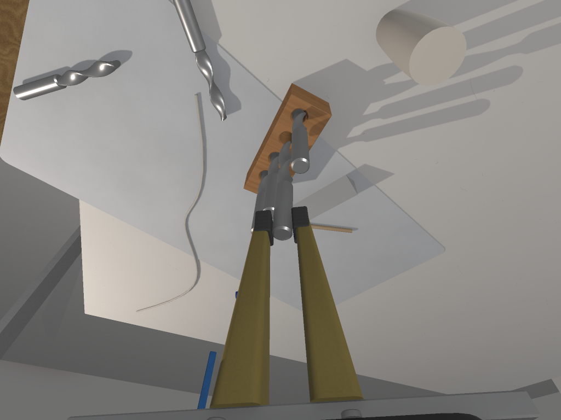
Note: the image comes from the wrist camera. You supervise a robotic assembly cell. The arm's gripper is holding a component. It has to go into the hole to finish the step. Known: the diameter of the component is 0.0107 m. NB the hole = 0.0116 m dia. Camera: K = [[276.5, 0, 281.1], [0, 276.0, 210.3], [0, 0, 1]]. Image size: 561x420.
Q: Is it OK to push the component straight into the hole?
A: Yes. It's lined up and straight, so push it straight in.
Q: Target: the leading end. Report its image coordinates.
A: [286, 146]
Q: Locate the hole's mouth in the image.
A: [287, 139]
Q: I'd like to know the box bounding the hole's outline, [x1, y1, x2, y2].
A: [279, 132, 294, 145]
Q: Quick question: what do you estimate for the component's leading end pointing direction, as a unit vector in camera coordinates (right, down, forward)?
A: [0.04, -0.66, 0.75]
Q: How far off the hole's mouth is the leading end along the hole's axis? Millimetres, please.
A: 13.0 mm
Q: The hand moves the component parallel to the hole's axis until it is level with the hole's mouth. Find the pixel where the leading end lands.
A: [287, 138]
